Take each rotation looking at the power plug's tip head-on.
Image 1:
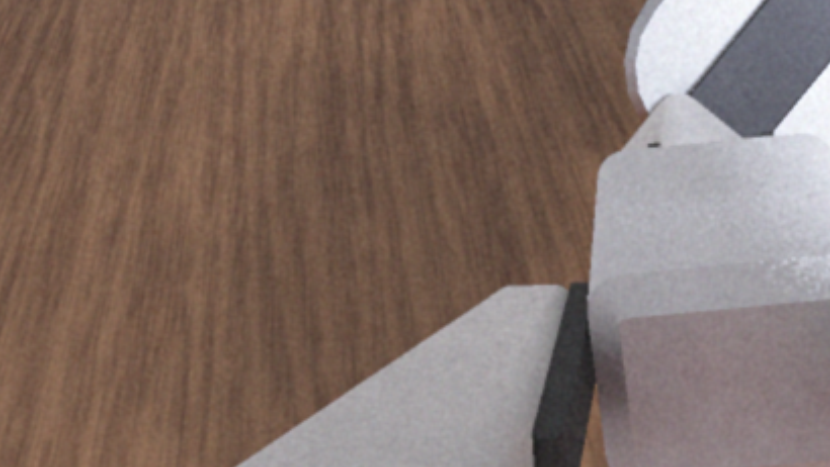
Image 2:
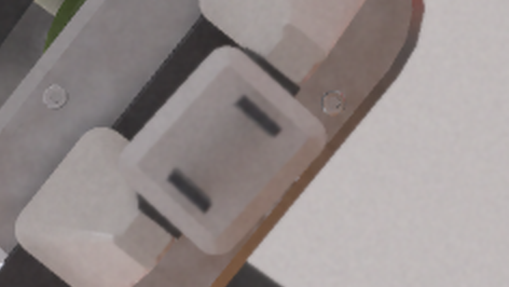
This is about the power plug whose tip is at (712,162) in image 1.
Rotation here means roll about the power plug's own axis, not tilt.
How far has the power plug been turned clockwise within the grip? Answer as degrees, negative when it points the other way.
+3.3
